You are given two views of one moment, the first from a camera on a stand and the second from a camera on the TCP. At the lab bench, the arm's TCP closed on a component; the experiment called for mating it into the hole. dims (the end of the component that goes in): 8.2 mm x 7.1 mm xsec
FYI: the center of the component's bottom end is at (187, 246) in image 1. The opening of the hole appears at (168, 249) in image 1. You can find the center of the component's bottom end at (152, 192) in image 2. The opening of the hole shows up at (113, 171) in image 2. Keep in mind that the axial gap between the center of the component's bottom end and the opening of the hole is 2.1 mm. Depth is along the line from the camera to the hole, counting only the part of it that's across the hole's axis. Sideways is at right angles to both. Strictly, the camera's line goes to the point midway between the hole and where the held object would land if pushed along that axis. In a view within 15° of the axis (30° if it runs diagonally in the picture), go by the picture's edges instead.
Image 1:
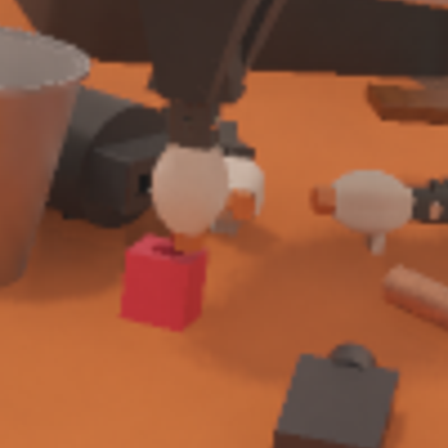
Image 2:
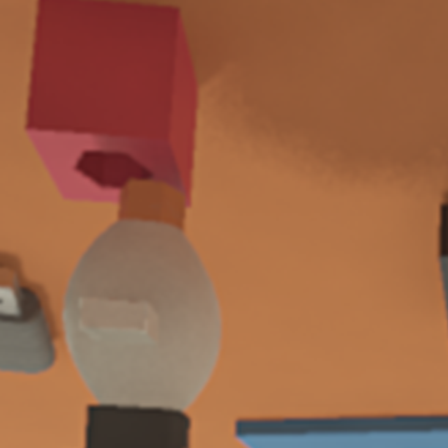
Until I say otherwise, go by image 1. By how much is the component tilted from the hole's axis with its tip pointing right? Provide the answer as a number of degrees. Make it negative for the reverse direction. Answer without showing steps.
3

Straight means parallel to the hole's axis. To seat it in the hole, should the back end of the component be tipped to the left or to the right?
right

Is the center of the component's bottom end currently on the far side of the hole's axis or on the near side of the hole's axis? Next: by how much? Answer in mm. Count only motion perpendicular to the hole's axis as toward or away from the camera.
near side, 1.9 mm

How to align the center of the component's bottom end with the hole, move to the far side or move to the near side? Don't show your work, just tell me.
far side

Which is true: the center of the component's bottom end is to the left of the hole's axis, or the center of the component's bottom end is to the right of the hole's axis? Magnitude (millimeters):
right, 4.5 mm

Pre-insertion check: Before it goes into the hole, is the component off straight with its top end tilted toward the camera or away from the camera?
Its top end is tilted 7° toward the camera.

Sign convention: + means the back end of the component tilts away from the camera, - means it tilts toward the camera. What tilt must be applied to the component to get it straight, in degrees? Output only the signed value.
+7
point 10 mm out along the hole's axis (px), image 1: (172, 211)
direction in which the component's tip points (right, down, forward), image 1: [-0.03, 0.93, 0.36]
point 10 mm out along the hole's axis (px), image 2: (107, 246)
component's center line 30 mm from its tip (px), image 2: (139, 431)
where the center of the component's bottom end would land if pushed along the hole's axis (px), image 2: (154, 176)
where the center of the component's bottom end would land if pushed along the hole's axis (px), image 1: (186, 254)

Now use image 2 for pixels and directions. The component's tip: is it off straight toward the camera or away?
Toward, by 8°.

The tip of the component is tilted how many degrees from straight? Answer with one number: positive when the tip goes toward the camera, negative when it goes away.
+8°
